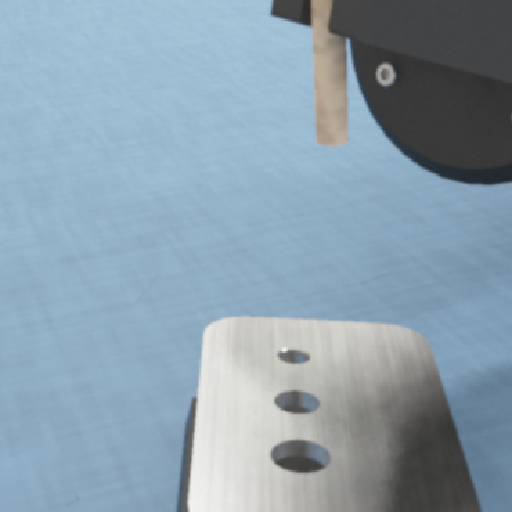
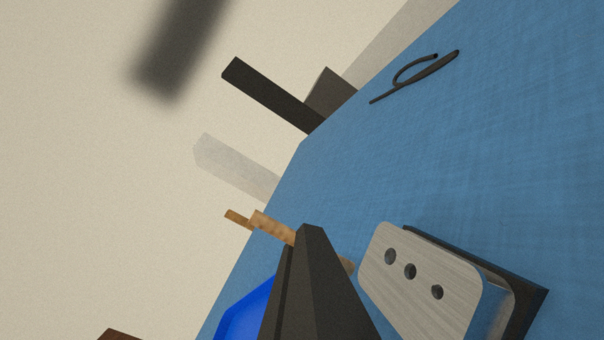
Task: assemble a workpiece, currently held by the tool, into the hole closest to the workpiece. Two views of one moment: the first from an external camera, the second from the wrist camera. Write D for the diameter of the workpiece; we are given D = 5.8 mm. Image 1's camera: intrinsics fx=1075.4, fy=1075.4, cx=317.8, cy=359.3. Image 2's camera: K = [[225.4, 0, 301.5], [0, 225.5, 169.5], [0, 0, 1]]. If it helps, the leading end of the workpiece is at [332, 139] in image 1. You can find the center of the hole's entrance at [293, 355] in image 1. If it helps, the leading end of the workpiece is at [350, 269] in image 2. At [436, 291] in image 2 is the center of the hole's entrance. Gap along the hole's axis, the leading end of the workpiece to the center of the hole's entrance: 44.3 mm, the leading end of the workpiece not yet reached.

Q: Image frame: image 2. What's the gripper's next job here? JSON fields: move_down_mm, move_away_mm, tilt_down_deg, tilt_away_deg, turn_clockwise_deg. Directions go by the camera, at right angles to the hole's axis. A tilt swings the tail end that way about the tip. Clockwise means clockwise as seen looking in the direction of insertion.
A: {"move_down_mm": -3.2, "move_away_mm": -1.6, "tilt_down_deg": 8, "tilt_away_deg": -2, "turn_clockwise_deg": 0}
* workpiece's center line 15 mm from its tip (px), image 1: [330, 56]
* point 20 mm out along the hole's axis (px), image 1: [301, 262]
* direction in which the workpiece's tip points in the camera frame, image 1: [0.03, 0.84, 0.54]
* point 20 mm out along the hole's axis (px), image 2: [401, 278]
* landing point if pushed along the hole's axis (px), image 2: [432, 298]
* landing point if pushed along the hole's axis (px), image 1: [311, 358]
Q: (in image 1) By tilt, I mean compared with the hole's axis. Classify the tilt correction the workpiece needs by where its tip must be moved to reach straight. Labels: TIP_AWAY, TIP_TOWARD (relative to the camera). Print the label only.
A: TIP_TOWARD
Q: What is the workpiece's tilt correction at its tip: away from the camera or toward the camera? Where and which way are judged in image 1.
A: The tip needs 5° toward the camera.
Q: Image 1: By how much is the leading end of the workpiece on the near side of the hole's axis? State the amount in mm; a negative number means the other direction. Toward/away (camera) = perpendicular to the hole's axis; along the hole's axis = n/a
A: 0.3
